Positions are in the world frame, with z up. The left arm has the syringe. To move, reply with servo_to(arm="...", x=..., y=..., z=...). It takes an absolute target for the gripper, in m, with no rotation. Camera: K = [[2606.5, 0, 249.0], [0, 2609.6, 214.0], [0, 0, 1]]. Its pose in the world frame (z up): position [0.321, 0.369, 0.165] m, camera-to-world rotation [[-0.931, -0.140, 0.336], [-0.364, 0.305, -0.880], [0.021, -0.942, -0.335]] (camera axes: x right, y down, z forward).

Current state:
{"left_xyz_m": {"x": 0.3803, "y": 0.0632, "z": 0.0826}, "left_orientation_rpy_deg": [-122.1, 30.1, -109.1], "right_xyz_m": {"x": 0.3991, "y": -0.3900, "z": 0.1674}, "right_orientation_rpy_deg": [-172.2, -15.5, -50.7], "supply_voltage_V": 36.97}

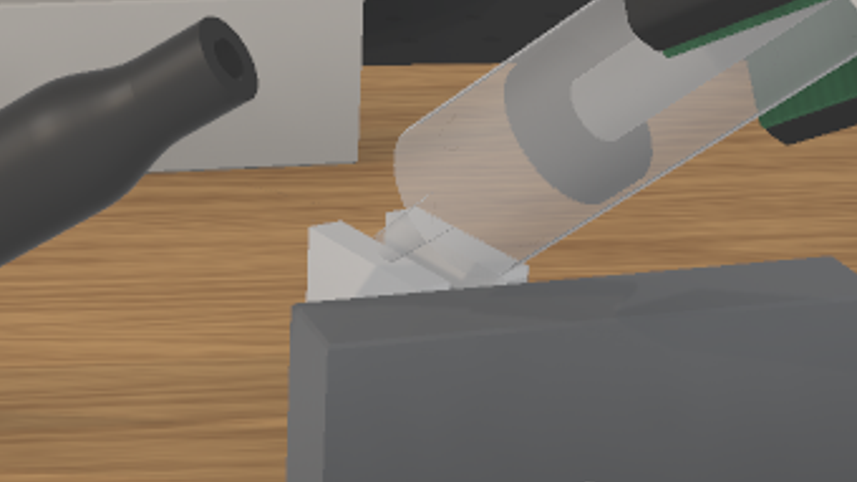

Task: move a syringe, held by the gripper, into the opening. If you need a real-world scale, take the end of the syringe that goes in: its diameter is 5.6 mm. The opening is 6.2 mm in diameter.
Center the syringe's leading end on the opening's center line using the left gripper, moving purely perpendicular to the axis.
servo_to(arm="left", x=0.3990, y=0.0740, z=0.1100)

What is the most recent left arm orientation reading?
[-122.1, 30.1, -109.1]

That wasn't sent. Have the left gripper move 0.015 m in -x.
servo_to(arm="left", x=0.3653, y=0.0632, z=0.0826)
